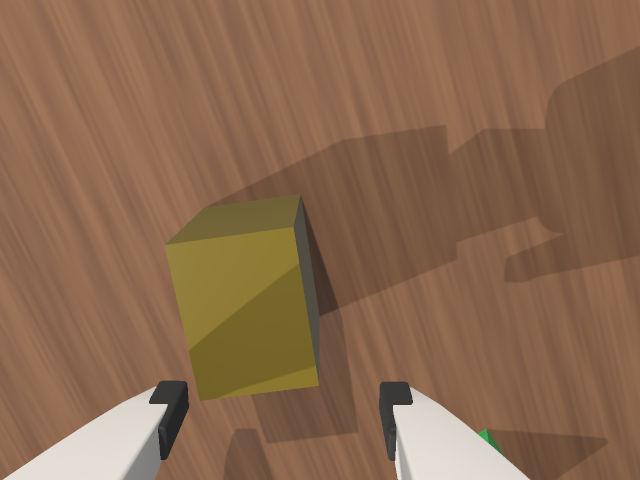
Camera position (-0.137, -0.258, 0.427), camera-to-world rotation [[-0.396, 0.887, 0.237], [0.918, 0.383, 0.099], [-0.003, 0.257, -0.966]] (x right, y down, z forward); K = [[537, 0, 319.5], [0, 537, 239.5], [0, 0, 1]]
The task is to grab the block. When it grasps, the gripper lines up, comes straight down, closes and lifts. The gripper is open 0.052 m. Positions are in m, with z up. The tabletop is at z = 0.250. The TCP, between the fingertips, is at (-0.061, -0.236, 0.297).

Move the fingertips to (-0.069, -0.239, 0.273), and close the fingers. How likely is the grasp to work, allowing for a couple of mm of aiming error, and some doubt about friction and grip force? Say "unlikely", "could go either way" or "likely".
could go either way
